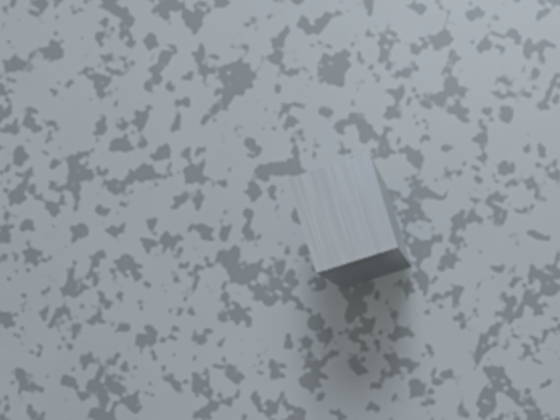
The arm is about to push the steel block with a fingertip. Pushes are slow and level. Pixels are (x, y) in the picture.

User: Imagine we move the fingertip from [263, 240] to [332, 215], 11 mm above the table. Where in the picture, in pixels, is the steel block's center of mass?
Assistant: [354, 226]

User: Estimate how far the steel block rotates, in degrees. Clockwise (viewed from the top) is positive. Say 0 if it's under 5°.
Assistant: 18
